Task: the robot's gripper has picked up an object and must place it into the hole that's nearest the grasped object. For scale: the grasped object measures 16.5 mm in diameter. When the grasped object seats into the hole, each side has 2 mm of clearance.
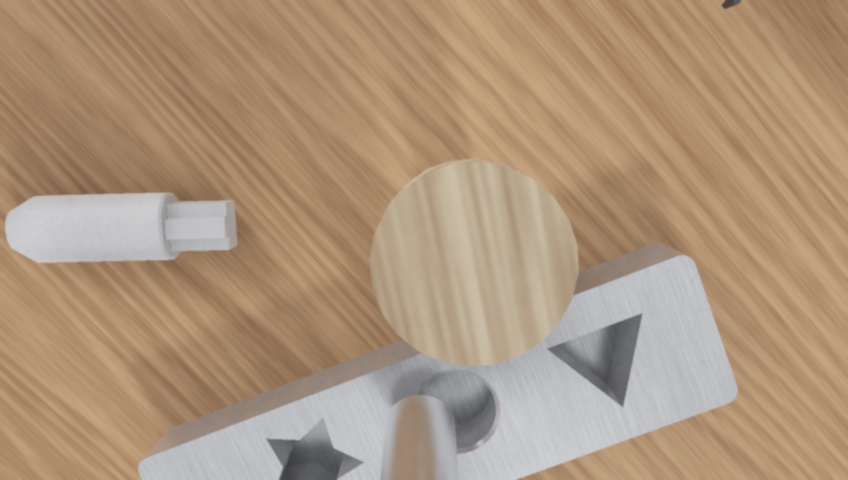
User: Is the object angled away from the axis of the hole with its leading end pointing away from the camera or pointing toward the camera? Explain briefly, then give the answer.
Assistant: If it were straight, the object would be seen about 26° from end-on
It's seen about 34° from end-on
Its tail end leans 34 - 26 = 8° away from the camera, so its leading end points toward the camera
So: toward
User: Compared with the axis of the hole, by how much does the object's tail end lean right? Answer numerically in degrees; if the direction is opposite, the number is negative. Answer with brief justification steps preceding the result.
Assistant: Leading end at [420, 425]
10 mm back along its center line: [419, 451]
If it were straight, that would be at [419, 445]
The difference has a component of 0.6 px right
At about 4.51 px/mm, that's 0.6 / 4.51 = 0.1 mm
Its tail end leans asin(0.1 / 10) = 1° that way, so its leading end points left
So: 1
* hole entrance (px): [455, 412]
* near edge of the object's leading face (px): [419, 394]
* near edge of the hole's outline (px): [455, 372]
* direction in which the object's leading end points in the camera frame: [0.00, -0.31, 0.95]
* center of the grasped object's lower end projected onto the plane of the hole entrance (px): [420, 411]
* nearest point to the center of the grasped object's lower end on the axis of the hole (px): [456, 425]
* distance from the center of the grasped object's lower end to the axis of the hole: 8.5 mm
